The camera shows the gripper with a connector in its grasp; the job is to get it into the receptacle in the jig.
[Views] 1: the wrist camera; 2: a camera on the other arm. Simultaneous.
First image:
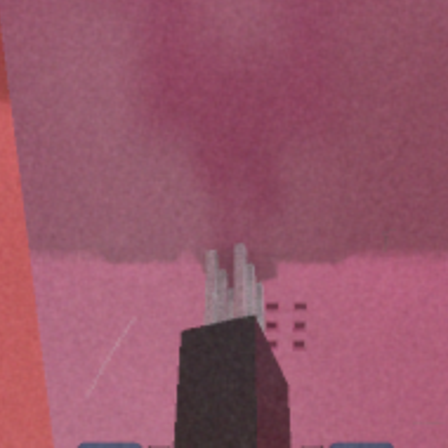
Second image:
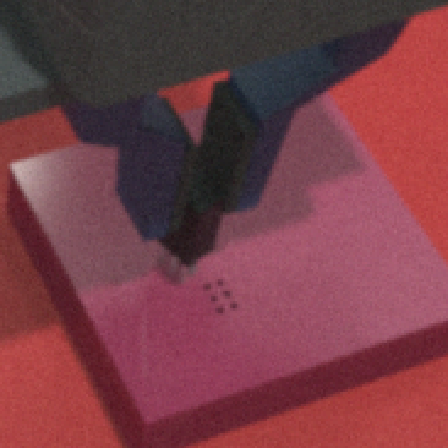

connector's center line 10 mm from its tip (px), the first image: (235, 392)
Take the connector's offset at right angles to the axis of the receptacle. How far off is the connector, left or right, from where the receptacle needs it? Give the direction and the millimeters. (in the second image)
8.3 mm left
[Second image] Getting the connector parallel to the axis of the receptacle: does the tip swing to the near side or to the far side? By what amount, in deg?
0 degrees
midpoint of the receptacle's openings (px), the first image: (285, 327)
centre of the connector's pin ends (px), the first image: (235, 269)
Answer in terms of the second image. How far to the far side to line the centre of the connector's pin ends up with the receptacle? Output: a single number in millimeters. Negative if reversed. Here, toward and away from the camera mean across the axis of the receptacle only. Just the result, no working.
-3.3
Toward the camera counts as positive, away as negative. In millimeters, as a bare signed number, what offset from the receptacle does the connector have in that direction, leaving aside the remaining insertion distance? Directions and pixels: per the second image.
-3.3
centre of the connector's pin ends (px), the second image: (176, 268)
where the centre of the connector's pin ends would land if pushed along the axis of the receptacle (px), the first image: (235, 267)
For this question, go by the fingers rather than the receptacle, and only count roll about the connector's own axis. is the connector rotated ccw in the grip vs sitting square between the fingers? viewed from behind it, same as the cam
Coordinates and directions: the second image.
yes
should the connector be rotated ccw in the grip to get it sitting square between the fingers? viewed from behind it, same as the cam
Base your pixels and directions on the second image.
no
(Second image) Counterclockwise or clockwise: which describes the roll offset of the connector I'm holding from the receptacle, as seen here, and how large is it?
Counterclockwise, 19°.
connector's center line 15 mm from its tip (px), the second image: (188, 215)
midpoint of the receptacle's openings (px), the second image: (220, 296)
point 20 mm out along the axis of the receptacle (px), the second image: (240, 224)
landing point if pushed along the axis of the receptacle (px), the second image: (176, 269)
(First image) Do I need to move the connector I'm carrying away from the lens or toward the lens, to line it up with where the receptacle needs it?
I need to move it away from the lens.
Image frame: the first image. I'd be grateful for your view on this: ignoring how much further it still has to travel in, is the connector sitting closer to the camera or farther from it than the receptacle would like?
closer
